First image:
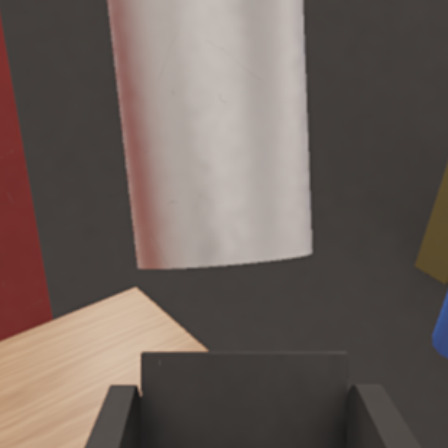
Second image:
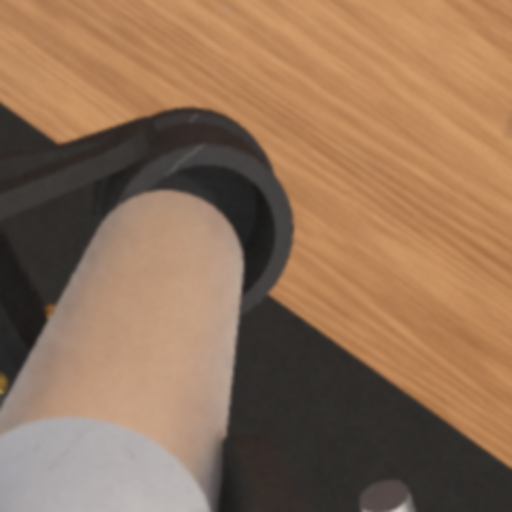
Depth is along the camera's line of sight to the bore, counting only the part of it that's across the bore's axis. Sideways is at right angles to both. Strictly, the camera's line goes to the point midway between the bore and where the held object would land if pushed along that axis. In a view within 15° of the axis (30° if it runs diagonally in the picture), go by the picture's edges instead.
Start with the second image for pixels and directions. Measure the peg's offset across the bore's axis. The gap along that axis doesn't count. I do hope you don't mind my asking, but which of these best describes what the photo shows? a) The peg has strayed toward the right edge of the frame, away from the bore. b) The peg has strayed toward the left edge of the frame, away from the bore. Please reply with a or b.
b
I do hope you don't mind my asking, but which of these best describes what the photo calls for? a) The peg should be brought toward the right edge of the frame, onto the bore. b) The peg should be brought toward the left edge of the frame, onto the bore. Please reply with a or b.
a
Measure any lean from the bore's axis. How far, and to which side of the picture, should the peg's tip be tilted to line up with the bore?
11° to the left
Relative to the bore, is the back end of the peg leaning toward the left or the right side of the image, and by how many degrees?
Toward the left side, 11 degrees
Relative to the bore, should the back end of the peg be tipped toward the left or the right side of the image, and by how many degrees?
Toward the right side, 11 degrees
